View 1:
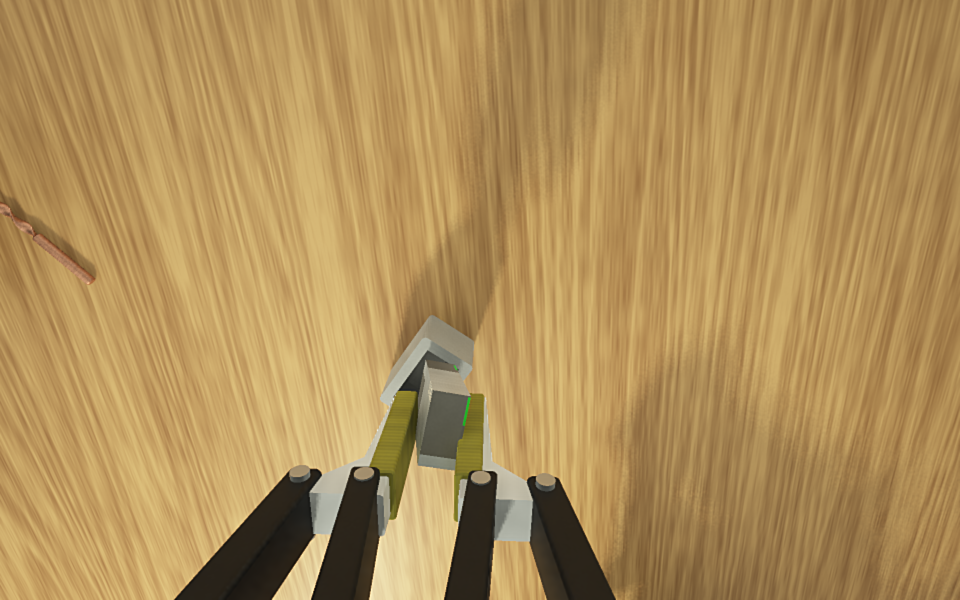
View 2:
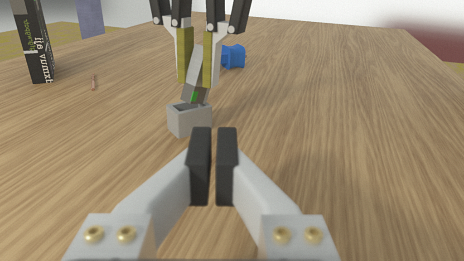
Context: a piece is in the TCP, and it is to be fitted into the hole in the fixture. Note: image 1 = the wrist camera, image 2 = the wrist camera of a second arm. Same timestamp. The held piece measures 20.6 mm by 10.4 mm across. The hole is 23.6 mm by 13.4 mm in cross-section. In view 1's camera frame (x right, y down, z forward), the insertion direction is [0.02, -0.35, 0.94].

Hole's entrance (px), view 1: (425, 383)
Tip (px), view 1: (434, 390)
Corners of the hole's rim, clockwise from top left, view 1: (427, 350), (459, 369), (423, 415), (392, 397)
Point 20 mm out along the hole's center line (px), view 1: (417, 415)
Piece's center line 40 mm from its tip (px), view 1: (443, 427)
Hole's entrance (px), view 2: (189, 105)
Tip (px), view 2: (193, 101)
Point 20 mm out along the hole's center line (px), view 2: (188, 81)
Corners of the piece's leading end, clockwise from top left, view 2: (179, 99), (196, 99), (205, 103), (190, 104)
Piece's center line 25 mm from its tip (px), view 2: (201, 70)
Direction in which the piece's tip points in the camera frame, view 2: [-0.30, 0.92, 0.27]
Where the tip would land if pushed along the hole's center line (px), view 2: (193, 106)
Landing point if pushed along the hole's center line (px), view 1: (435, 384)
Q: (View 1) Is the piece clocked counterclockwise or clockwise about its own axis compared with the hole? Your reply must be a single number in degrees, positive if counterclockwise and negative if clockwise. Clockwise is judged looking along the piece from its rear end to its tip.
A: 22
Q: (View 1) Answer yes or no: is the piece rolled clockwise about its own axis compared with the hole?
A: No
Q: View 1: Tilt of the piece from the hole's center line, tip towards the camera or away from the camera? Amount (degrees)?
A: Away, 18 degrees
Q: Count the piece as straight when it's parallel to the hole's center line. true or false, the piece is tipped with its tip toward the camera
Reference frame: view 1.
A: false
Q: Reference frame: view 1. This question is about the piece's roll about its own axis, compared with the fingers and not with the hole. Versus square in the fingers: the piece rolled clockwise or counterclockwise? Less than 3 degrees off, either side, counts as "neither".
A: Clockwise
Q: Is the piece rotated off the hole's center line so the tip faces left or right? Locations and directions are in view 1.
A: Left
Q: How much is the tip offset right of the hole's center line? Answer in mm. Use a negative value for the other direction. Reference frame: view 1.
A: 3.7
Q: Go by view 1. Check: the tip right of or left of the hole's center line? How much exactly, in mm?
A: Right, 3.7 mm
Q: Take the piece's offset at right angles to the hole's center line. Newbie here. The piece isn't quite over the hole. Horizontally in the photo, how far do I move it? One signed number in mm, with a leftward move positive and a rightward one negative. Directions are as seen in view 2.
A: +3.2 mm
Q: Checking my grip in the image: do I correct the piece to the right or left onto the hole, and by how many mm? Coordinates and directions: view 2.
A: Left, 3.2 mm
